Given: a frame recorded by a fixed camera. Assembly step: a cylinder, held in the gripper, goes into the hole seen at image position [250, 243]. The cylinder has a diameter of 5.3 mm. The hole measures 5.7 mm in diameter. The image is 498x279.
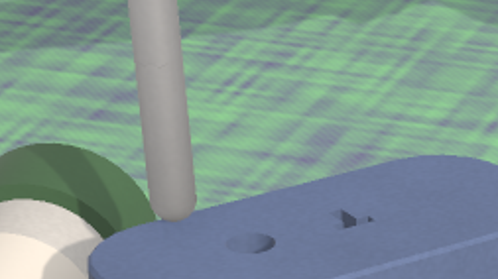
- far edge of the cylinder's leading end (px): (174, 214)
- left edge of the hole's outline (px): (225, 244)
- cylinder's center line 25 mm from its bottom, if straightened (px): (159, 16)
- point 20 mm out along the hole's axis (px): (239, 81)
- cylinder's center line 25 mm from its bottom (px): (154, 18)
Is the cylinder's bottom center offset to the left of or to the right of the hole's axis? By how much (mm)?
left, 8 mm
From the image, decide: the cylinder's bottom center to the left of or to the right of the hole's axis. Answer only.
left
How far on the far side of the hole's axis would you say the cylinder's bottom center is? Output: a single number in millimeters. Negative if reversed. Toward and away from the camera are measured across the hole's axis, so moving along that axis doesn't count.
7
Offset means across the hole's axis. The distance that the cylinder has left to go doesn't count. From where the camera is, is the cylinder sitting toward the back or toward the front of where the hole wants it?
back
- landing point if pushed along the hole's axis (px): (175, 220)
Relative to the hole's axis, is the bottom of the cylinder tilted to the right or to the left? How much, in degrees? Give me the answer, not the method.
right, 1°
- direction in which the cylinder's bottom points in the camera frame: [-0.05, 0.85, 0.52]
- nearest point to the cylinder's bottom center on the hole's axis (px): (250, 242)
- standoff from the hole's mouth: 0 mm
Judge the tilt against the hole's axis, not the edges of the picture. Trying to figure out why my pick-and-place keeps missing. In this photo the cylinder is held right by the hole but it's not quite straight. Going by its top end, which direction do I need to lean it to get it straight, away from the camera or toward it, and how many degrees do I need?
Away from the camera, 2°
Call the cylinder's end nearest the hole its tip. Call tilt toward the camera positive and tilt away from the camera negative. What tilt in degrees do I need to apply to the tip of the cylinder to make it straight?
+2°
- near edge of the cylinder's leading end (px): (175, 223)
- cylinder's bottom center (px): (175, 218)
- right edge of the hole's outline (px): (275, 242)
